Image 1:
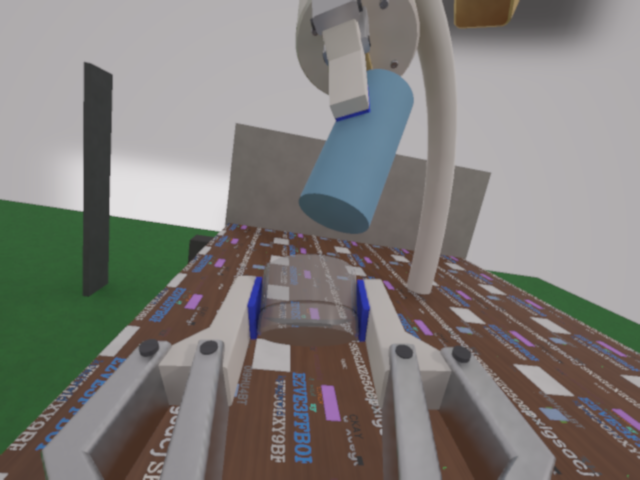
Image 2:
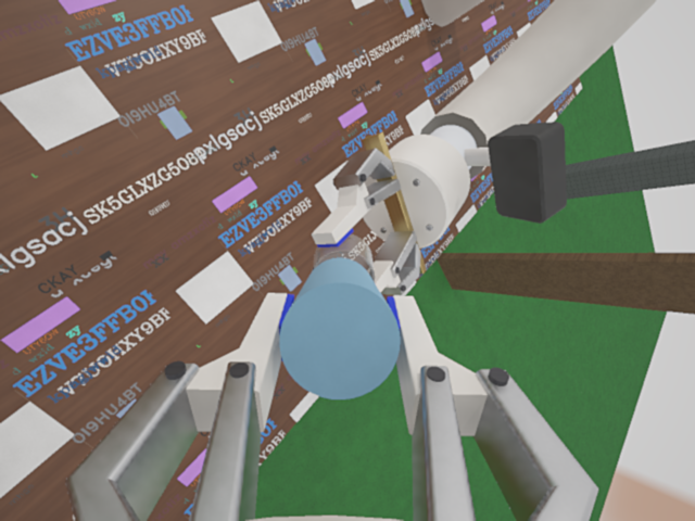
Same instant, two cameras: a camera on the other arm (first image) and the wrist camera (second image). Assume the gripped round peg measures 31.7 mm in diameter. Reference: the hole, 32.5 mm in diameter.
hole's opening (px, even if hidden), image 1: [310, 273]
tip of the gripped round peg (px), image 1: [333, 215]
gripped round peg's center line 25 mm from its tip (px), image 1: [352, 167]
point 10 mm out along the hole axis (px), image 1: [310, 250]
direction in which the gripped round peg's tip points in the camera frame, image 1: [-0.36, 0.87, -0.33]
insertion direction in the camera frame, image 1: [-0.01, 0.88, -0.48]
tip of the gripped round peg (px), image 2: [339, 291]
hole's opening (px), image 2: [343, 279]
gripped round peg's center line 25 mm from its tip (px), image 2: [339, 304]
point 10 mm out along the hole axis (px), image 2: [343, 289]
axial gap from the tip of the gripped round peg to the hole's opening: 26.1 mm
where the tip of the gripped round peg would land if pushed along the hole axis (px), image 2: [340, 264]
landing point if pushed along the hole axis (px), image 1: [333, 272]

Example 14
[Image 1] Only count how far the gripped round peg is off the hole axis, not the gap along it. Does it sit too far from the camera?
No.

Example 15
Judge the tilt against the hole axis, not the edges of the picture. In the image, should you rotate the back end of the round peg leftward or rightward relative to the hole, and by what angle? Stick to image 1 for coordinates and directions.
Leftward, 21°

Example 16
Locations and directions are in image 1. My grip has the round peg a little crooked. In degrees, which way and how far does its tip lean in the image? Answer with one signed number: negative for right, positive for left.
21°

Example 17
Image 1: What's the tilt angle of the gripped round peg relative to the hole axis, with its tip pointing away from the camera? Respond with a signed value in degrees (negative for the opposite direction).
8

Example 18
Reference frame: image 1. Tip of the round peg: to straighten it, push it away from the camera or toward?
Toward
